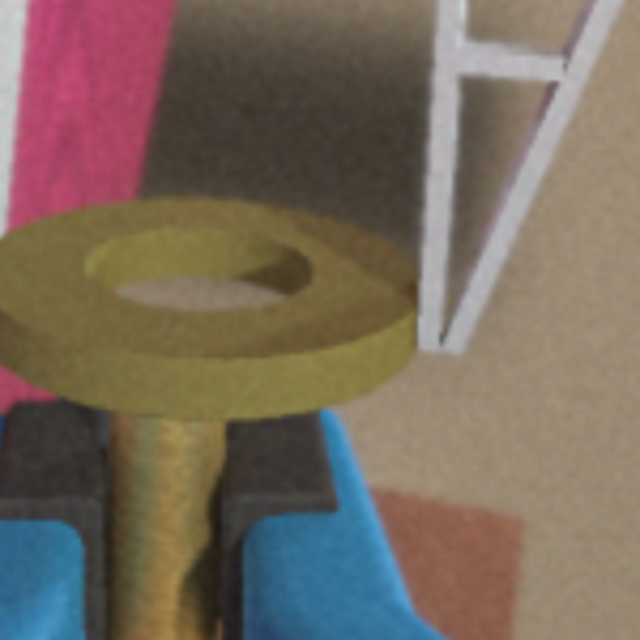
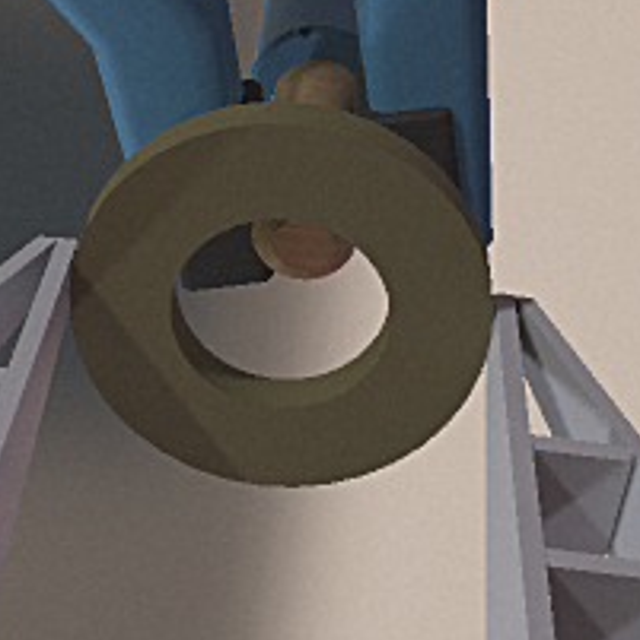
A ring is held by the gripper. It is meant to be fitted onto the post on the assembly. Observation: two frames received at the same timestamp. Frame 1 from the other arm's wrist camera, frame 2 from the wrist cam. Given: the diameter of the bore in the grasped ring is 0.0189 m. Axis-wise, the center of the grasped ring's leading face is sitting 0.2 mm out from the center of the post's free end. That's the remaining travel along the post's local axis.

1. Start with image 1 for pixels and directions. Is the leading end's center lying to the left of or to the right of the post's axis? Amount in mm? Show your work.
Leading end at (198, 318), post at (169, 341)
Gap along the axis ≈ 0.2 mm
Pushed straight on, it lands at (198, 321)
Its miss has a component of 28.2 px right
Scale that way ≈ 12.27 px/mm
Offset = 28.2 / 12.27 = 2.3 mm
So: 2.3 mm right
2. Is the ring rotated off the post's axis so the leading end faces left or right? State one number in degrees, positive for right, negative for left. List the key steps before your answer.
Leading end at (198, 318)
10 mm back along its center line: (202, 202)
If it were straight, that would be at (201, 202)
The difference has a component of 0.4 px right
At about 12.2 px/mm, that's 0.4 / 12.2 = 0.0 mm
Its tail end leans asin(0.0 / 10) = 0° that way
So: 0
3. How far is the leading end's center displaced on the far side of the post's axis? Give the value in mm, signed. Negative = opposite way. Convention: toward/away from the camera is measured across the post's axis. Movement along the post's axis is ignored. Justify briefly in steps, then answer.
Image 1: leading end at (198, 318), post at (169, 341)
Image 2: leading end at (283, 289), post at (303, 245)
Let g be the gap along the axis, d the offset away from image 1's camera, and s the offset to the right in image 1
s ≈ 2.3 mm
In image 1 it looks 1.8 mm out along the axis: 0.92 g + 0.4 d = 1.8
In image 2 it looks 4.1 mm out along the axis: 0.48 g + 0.86 d + 0.18 s = 4.1
Solving: g = 0.1 mm, d = 4.2 mm
So: 4.2
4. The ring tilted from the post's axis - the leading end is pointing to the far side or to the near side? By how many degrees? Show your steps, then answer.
If it were straight, the ring would be seen about 68° from end-on
It's seen about 67° from end-on
Its tail end leans 68 - 67 = 1° to the near side, so its leading end points to the far side
So: 1 deg to the far side
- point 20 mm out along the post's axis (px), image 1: (176, 96)
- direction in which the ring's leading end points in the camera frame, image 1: [-0.04, 0.99, 0.15]
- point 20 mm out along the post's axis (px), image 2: (290, 370)
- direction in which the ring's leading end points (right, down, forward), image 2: [0.07, -0.50, 0.86]
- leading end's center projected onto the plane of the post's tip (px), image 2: (283, 287)
